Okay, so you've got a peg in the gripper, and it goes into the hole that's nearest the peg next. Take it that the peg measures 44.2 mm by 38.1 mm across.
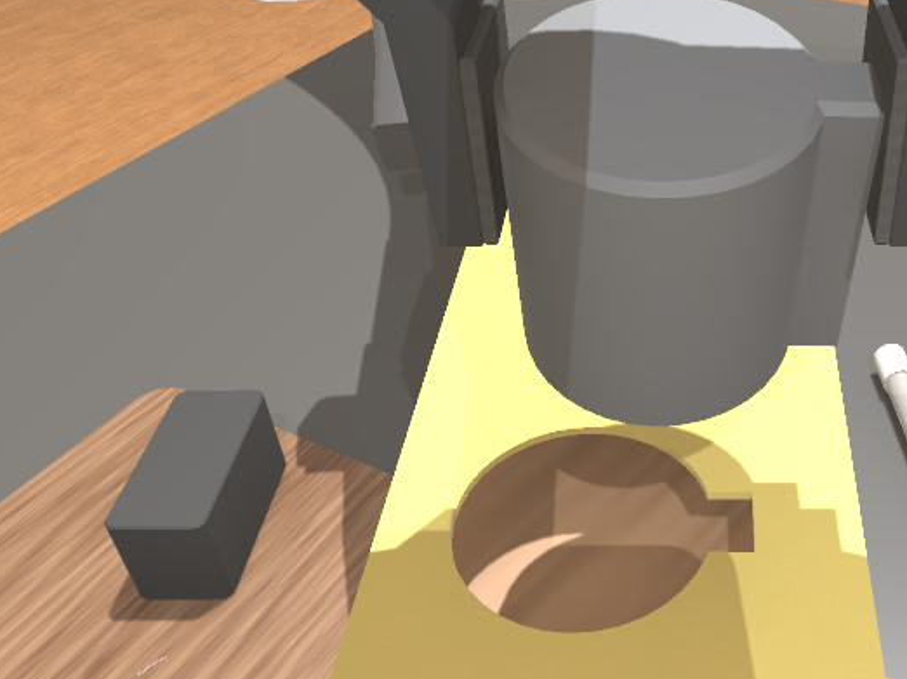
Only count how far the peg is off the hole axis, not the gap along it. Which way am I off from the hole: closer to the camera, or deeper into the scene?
Deeper into the scene.
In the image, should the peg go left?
Yes
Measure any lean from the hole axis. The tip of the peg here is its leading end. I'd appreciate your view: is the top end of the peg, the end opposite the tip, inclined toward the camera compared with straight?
Yes
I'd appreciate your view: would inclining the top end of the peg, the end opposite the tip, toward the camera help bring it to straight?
No
